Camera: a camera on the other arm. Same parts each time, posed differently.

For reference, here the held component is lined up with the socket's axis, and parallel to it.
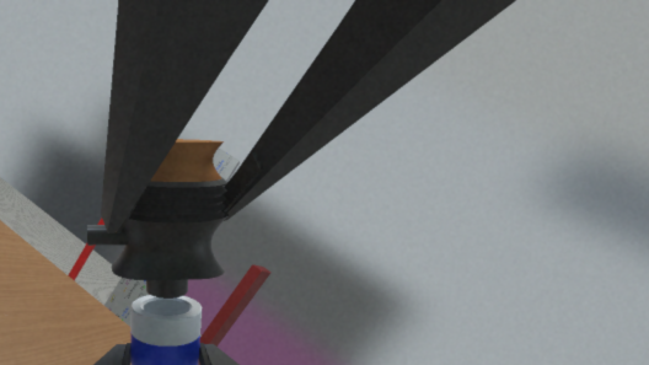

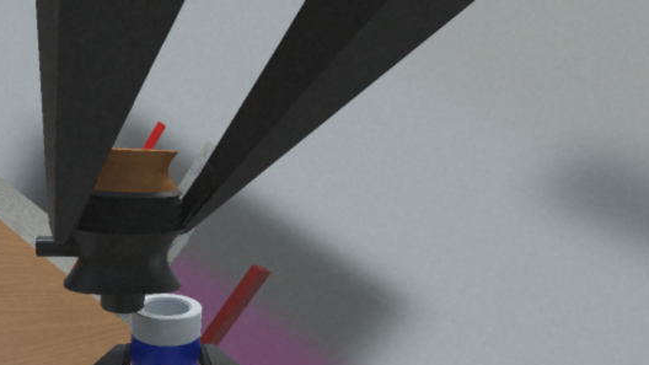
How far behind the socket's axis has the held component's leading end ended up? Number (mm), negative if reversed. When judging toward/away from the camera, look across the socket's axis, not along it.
-7.5

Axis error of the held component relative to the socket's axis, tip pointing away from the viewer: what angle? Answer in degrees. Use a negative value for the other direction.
-1.8
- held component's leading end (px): (122, 306)
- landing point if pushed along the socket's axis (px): (122, 314)

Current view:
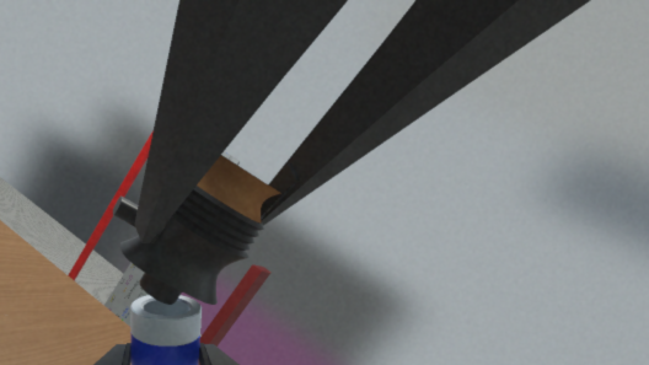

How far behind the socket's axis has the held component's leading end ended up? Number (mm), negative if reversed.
-0.3

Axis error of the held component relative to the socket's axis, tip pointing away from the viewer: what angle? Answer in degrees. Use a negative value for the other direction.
0.7
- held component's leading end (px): (156, 292)
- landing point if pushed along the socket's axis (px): (156, 305)

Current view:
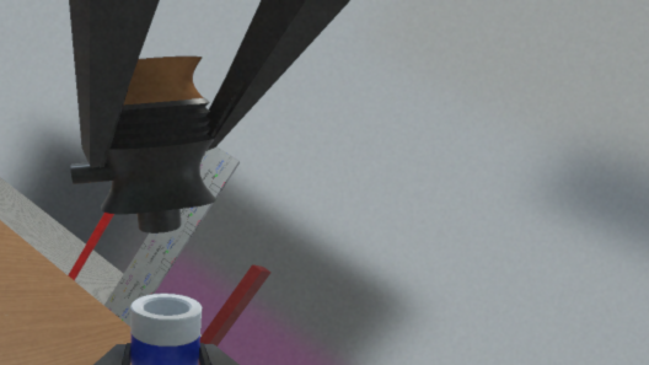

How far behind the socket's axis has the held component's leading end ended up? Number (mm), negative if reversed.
4.1

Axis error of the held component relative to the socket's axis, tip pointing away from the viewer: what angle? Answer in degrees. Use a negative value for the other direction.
3.0
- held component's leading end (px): (159, 227)
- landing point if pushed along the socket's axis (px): (158, 301)

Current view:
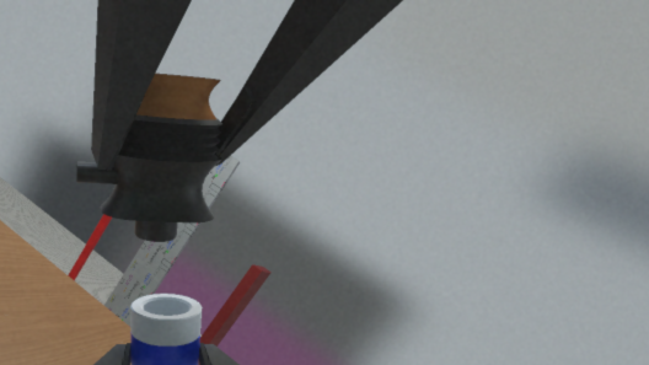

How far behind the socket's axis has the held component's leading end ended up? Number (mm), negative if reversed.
5.8

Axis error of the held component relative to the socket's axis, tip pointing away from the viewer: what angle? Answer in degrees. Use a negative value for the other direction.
4.2
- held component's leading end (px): (155, 235)
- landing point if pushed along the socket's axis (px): (154, 299)

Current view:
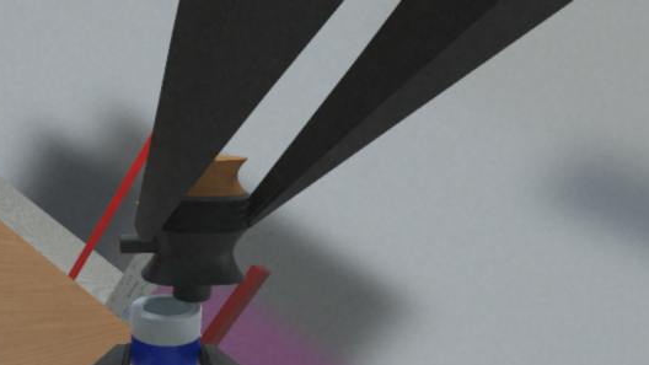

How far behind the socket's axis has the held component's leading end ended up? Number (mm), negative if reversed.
9.7

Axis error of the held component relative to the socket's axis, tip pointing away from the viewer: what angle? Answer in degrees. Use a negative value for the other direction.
0.0
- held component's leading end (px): (191, 296)
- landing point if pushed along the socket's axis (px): (191, 296)

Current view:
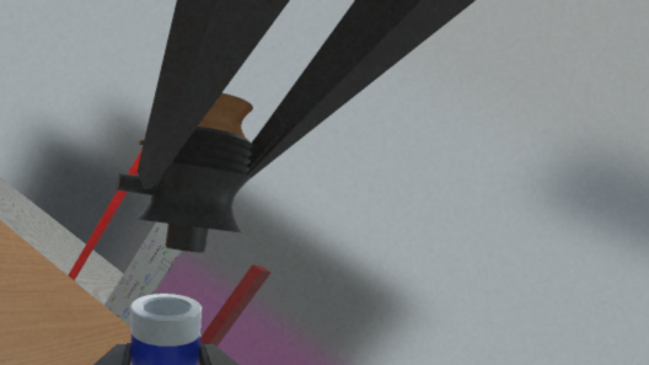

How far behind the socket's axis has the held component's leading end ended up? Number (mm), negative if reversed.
9.9

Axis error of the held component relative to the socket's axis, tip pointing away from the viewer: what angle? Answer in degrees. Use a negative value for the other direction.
-10.6
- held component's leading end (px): (185, 249)
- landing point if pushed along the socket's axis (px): (183, 295)
